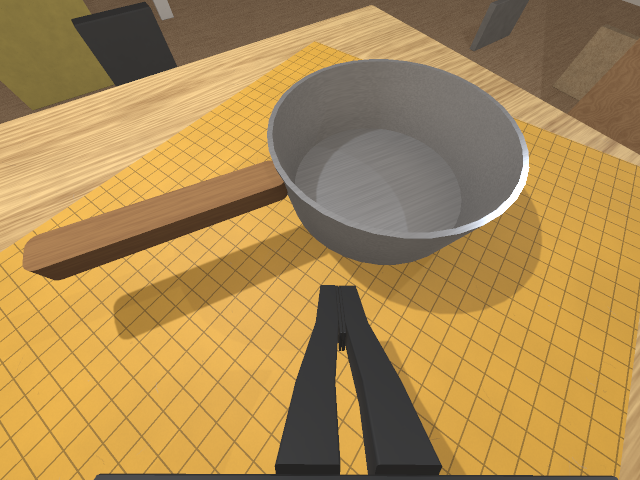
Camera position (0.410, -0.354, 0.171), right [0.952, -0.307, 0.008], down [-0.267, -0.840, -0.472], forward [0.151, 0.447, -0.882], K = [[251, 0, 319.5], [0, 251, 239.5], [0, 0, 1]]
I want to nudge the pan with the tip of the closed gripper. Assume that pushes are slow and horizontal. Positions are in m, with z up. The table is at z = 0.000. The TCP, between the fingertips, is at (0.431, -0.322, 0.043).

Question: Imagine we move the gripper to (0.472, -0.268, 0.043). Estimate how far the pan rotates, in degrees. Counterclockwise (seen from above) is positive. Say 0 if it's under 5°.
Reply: 0

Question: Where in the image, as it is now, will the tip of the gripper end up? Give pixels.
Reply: (368, 195)

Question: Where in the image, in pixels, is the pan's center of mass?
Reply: (372, 172)
